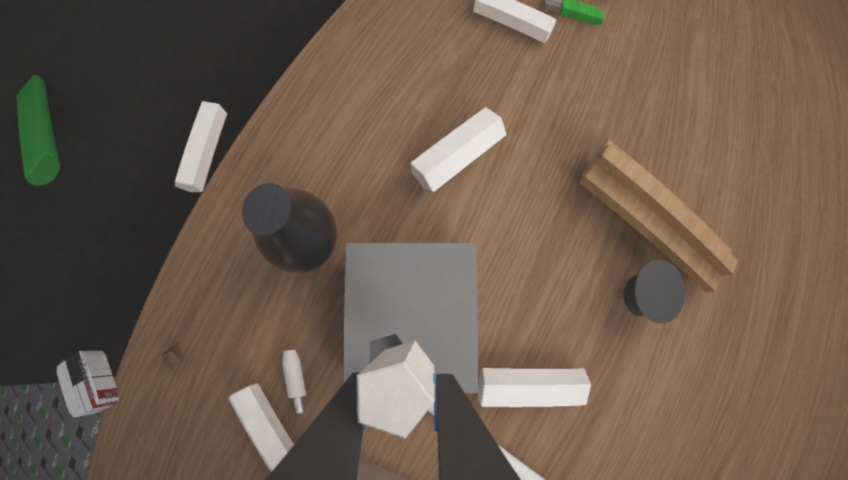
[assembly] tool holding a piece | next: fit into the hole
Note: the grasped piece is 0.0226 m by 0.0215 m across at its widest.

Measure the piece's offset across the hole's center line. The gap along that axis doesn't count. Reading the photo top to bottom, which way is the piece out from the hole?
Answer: Toward the bottom

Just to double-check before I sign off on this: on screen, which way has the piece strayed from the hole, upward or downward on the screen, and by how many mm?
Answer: Downward, 2.1 mm

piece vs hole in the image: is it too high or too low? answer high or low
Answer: low

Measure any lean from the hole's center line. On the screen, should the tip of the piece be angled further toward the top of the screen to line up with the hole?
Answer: No

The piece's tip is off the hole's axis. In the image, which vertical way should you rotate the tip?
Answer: Down

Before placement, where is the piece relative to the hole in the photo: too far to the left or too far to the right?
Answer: It's too far to the right.

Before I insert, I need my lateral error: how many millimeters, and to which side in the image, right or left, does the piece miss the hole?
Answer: 10.6 mm, right
